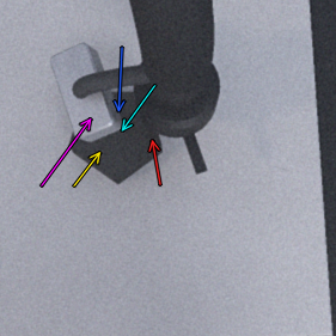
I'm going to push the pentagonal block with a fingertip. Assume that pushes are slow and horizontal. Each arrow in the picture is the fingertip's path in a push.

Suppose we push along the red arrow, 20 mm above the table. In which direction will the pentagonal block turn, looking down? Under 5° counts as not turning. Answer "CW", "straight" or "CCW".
CCW
